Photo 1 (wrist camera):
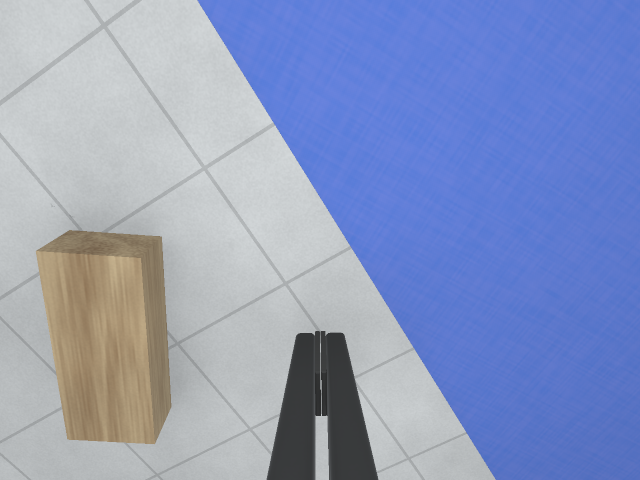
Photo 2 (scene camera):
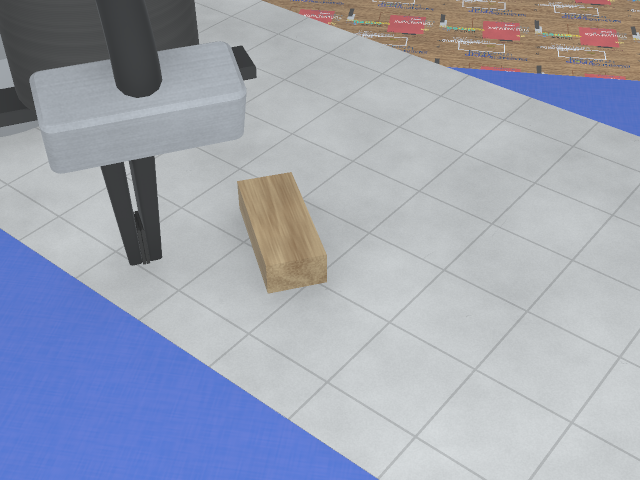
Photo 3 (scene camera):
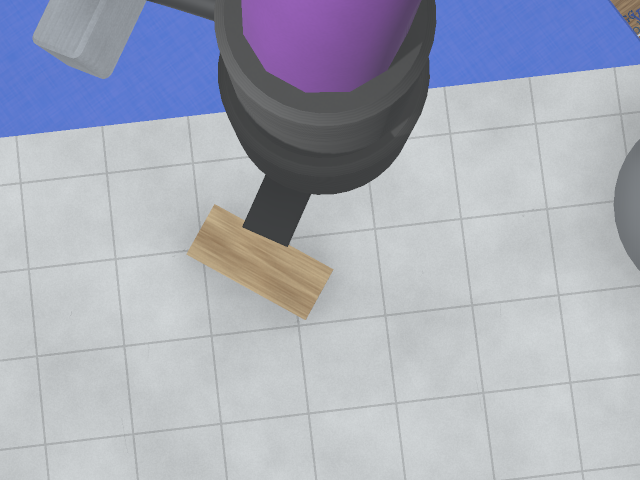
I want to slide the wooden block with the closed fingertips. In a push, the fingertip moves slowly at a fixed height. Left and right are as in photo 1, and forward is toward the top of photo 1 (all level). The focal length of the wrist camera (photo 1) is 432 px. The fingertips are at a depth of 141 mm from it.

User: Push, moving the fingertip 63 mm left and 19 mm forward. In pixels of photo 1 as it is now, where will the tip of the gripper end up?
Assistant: (117, 300)

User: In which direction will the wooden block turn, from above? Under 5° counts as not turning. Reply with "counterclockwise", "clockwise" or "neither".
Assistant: counterclockwise
